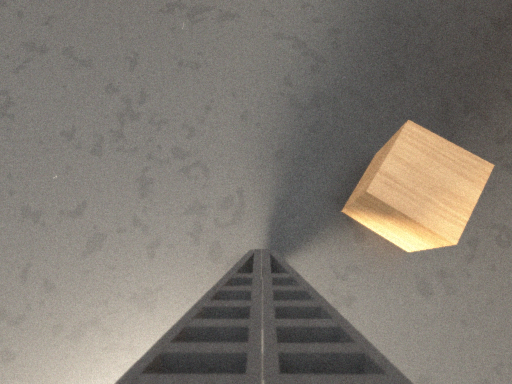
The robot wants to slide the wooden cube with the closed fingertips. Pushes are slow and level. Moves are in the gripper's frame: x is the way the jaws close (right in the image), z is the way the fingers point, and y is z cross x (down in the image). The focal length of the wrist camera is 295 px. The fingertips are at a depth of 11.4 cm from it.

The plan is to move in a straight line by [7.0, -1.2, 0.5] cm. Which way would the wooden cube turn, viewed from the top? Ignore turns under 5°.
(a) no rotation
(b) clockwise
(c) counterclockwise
c

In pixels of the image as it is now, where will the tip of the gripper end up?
[440, 234]

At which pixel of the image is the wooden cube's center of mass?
[408, 191]

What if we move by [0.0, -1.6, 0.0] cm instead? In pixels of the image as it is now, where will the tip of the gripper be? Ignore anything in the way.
[261, 227]

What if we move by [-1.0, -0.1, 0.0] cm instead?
[235, 265]

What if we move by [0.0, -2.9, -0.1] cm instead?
[261, 194]

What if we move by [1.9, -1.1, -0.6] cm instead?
[314, 247]
